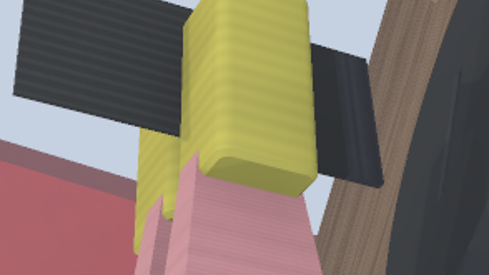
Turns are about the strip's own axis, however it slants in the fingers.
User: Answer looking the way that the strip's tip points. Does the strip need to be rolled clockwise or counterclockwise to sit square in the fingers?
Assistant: Clockwise
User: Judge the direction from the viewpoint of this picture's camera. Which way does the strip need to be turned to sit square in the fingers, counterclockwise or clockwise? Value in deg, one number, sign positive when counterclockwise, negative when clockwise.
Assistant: -4
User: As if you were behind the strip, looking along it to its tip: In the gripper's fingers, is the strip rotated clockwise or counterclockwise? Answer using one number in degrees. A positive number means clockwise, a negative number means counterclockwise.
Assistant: -4
